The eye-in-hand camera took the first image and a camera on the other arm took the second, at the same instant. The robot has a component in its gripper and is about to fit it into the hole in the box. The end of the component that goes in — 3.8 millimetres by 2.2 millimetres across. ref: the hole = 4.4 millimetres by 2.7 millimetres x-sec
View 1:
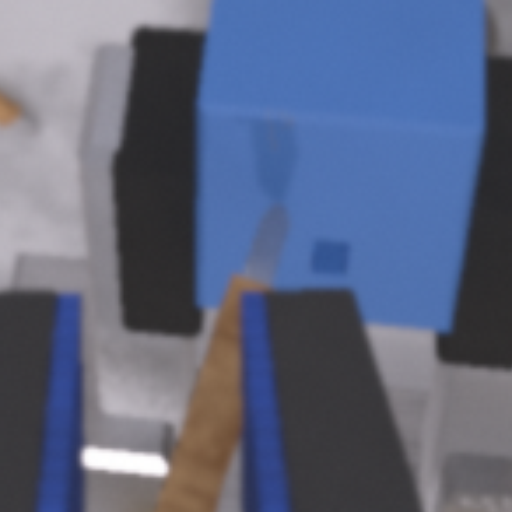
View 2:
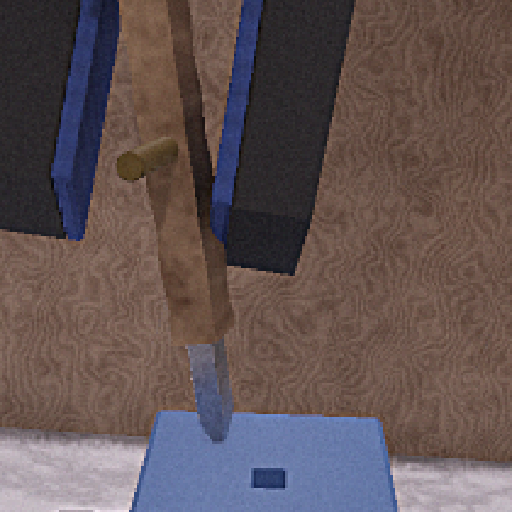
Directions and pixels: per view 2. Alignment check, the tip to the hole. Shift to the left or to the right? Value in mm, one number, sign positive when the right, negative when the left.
4

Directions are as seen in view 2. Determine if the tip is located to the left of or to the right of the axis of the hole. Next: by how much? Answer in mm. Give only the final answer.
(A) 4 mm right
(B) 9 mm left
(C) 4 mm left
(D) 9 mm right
C

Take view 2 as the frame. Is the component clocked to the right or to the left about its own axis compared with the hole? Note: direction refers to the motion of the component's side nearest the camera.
left

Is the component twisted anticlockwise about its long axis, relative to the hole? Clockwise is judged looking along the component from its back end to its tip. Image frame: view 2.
no

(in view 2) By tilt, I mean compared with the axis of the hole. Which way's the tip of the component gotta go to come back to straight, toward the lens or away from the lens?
Away

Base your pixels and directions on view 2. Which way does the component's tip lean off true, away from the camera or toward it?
Toward

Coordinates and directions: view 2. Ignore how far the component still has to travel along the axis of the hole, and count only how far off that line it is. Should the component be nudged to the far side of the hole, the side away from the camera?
No

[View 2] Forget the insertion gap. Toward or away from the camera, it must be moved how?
Toward the camera

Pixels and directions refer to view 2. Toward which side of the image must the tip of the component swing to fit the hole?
Left

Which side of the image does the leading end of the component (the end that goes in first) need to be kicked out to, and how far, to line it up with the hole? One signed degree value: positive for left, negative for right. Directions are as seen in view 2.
10°

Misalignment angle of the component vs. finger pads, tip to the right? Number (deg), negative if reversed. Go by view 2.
17

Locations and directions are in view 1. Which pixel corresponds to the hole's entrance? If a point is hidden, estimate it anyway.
[330, 258]

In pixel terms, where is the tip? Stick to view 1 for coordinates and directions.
[278, 210]

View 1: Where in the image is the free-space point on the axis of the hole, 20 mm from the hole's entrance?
[315, 492]

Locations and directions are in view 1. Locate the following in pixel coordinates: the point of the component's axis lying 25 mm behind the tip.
[188, 496]

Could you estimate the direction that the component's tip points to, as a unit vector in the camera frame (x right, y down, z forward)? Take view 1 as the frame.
[0.30, -0.64, 0.71]

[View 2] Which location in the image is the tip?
[220, 439]

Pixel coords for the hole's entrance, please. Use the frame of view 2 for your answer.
[269, 478]

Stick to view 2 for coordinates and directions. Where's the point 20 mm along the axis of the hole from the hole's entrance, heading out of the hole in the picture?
[278, 229]

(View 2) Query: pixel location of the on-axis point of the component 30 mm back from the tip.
[165, 75]

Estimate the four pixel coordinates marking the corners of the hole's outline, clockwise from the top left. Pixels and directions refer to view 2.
[252, 467], [285, 469], [285, 488], [251, 487]

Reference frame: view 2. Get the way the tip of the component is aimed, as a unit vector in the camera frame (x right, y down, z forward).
[0.14, 0.95, 0.28]

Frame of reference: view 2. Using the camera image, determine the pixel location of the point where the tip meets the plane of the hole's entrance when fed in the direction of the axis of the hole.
[220, 448]

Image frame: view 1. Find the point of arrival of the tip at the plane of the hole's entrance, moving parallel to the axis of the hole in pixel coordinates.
[279, 202]

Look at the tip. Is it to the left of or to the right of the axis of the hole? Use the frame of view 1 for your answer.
left

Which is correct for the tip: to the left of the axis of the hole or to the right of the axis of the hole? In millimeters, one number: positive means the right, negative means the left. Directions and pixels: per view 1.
-4
